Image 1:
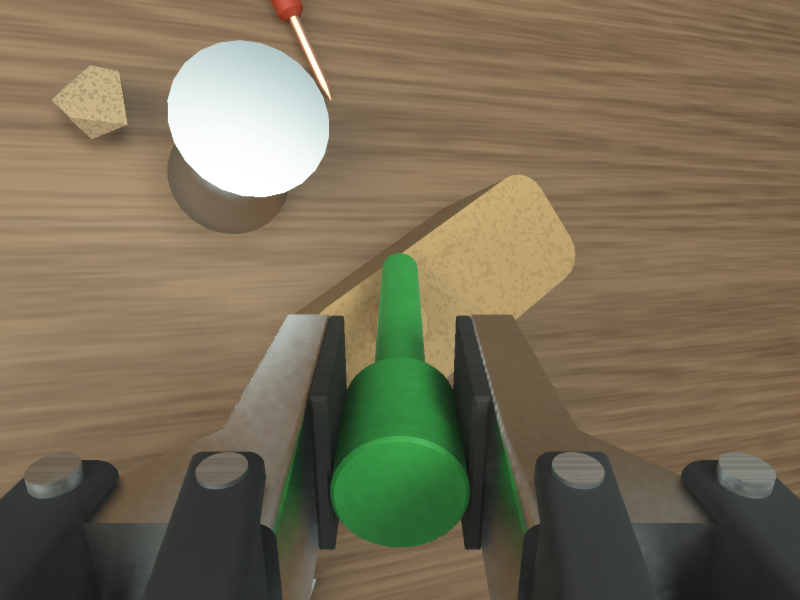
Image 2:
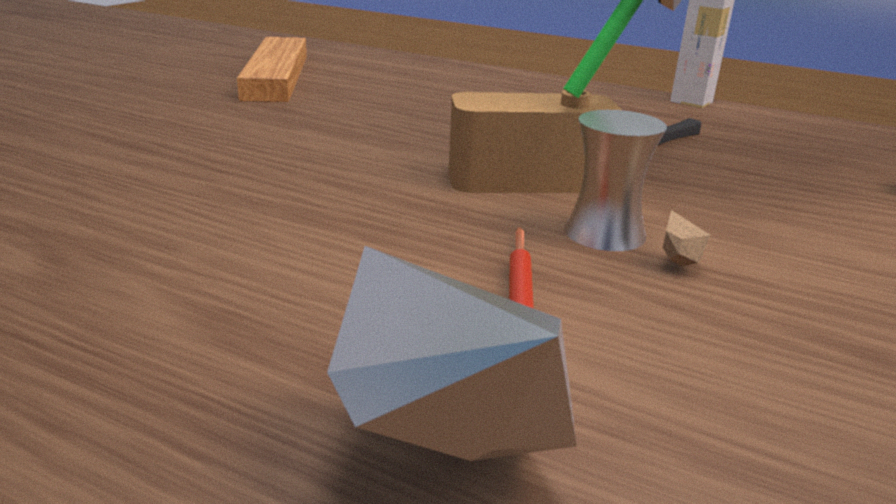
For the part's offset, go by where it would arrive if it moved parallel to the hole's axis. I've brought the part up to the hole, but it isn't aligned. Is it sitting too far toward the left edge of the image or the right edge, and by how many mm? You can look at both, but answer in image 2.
The left edge, 2.7 mm
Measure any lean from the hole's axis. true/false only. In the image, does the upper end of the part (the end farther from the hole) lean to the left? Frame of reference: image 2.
false
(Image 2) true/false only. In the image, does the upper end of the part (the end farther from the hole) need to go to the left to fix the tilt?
true
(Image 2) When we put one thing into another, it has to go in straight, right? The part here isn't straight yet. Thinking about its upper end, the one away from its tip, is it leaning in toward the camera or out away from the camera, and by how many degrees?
Out away from the camera, 20 degrees.
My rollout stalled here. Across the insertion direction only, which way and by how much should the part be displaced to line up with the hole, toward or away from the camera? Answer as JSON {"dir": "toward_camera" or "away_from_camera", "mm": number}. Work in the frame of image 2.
{"dir": "away_from_camera", "mm": 13.3}
